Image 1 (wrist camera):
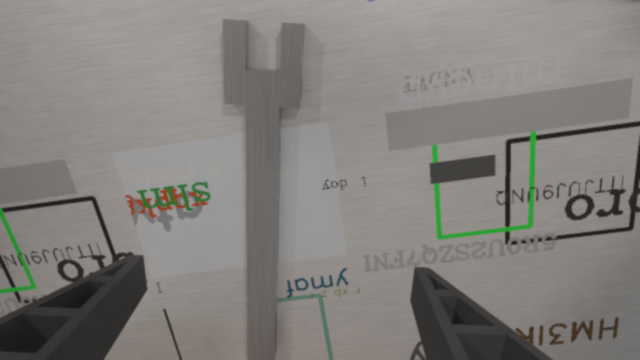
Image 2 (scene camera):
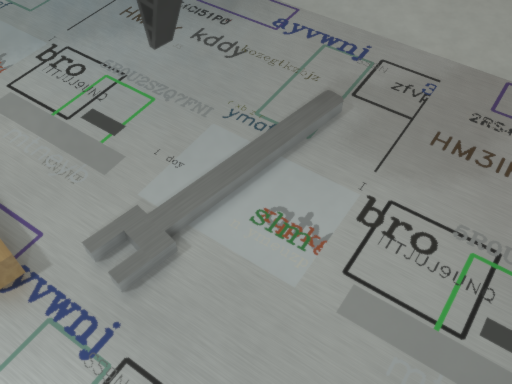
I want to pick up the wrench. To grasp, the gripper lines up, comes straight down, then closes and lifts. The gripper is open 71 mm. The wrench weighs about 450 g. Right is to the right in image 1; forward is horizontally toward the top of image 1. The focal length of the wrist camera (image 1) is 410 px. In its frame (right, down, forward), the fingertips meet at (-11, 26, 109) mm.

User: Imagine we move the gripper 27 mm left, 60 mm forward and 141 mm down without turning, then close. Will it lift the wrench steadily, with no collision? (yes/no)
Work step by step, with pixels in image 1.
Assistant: Open fingertips: (188, 32) and (319, 37)
Their height above the table: 5 mm
Way in: clear.
The fingers overlap it by 7 mm from their tips.
Width at the pads: 42 mm
Once gripped, the pads press on it head-on.
Weight: about 450 g
Center of mass: (263, 202), 98 mm horizontally from the middle of where it's gripped
That's more twist than the pads can resist.
Answer: no
